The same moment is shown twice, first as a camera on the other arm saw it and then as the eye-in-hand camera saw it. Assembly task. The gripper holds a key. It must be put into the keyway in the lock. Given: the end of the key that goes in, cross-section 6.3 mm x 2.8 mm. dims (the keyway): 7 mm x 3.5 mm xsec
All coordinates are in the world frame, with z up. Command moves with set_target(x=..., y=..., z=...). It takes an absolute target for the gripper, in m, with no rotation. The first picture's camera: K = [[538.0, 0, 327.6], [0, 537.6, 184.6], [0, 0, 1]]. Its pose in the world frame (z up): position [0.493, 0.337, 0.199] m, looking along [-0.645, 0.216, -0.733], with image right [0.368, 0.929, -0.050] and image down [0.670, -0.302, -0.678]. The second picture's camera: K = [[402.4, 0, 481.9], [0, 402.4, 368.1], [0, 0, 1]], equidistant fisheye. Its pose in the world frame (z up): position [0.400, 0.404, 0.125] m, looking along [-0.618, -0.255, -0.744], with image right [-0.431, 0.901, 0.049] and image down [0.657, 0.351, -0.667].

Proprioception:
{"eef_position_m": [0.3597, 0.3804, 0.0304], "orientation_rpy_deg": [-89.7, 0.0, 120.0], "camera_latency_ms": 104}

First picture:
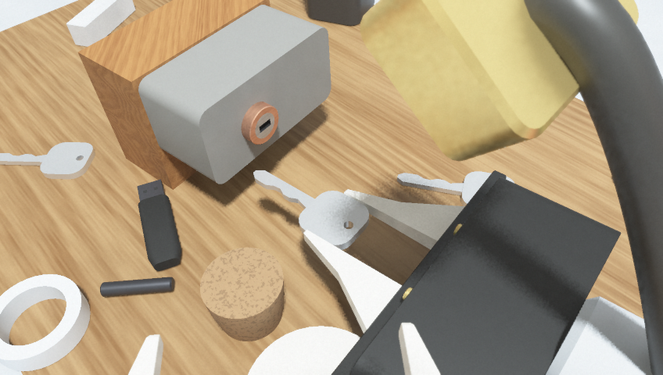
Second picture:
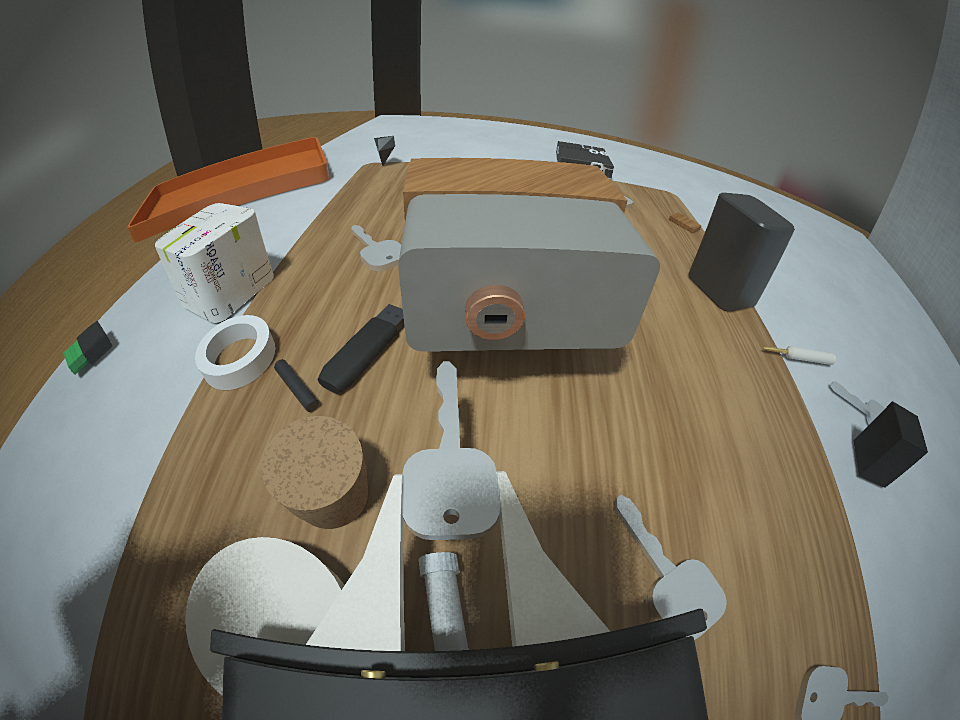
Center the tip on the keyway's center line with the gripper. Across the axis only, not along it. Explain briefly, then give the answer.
Now at [0.3597, 0.3804, 0.0304]
Move by [-0.0078, 0.0135, 0.0138]
x: 0.3597 - 0.0078 = 0.3519
y: 0.3804 + 0.0135 = 0.3939
z: 0.0304 + 0.0138 = 0.0442
=> set_target(x=0.3519, y=0.3939, z=0.0442)

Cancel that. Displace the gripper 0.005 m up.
set_target(x=0.3597, y=0.3804, z=0.0354)
